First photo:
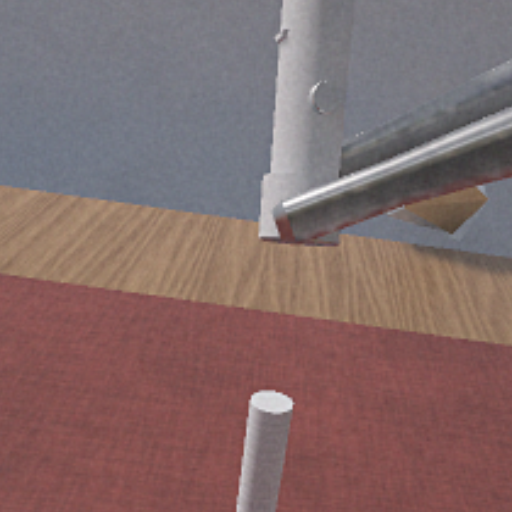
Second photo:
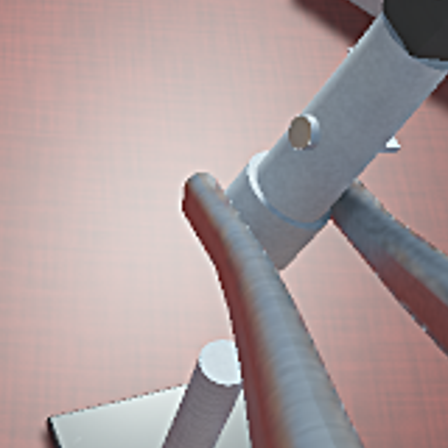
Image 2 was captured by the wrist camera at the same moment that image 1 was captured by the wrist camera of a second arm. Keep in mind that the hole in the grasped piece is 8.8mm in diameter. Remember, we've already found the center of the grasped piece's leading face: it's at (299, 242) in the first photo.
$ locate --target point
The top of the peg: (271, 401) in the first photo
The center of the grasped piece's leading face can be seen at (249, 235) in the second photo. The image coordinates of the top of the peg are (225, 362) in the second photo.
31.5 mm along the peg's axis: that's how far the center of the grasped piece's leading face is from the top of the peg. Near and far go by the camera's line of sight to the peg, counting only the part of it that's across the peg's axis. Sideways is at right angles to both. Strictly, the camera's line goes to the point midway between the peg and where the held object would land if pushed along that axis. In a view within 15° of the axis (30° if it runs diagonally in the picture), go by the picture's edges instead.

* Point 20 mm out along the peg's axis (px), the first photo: (286, 301)
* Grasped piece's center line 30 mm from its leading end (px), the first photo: (316, 34)
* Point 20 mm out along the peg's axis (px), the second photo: (258, 284)
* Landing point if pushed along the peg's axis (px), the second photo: (199, 364)
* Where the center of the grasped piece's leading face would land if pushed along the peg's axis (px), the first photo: (273, 413)

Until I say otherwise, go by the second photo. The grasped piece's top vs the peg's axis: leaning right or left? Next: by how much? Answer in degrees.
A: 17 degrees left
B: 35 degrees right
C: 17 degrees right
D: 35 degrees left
C

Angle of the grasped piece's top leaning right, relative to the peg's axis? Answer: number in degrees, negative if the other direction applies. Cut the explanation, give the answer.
+17

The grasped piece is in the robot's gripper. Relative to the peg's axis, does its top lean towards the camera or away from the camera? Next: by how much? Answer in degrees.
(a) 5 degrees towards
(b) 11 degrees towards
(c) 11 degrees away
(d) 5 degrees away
c

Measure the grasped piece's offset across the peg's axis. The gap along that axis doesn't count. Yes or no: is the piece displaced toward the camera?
Yes

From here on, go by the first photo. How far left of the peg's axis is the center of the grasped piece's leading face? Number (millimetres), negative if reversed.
-0.6
